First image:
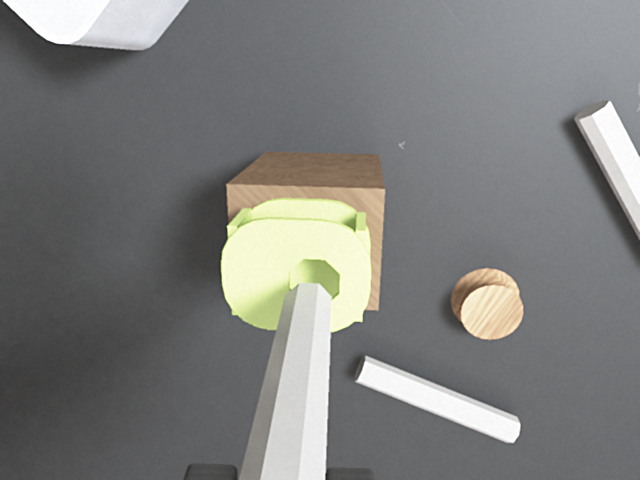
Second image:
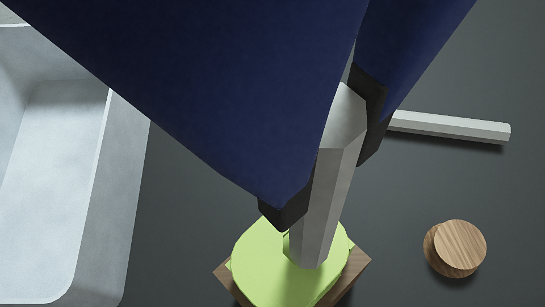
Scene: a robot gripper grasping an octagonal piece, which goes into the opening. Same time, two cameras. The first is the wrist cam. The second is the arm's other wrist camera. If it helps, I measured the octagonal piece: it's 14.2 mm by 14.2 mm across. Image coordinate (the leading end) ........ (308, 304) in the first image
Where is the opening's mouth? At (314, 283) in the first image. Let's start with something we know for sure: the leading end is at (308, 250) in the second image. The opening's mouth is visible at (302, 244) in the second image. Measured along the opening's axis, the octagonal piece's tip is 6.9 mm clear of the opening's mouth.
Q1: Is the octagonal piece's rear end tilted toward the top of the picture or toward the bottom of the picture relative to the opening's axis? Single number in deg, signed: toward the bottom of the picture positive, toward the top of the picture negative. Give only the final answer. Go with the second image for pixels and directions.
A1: -2
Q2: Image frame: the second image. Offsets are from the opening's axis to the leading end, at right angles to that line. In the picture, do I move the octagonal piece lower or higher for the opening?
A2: Move it higher in the picture.
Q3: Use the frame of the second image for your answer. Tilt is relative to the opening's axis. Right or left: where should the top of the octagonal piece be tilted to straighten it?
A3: left
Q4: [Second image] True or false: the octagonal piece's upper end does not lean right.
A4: false
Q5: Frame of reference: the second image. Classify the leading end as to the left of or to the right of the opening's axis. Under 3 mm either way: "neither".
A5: neither
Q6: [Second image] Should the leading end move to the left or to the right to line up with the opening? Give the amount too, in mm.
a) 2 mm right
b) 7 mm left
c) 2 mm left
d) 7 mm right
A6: c
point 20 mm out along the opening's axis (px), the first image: (307, 312)
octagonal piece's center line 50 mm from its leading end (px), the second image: (314, 202)
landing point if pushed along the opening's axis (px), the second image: (308, 253)
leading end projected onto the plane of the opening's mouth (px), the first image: (310, 294)
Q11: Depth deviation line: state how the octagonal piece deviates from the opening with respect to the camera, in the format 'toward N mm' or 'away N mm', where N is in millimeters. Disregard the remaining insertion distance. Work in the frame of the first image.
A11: away 4 mm
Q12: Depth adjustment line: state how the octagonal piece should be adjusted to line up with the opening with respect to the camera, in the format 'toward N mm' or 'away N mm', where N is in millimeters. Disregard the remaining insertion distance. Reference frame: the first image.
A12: toward 4 mm
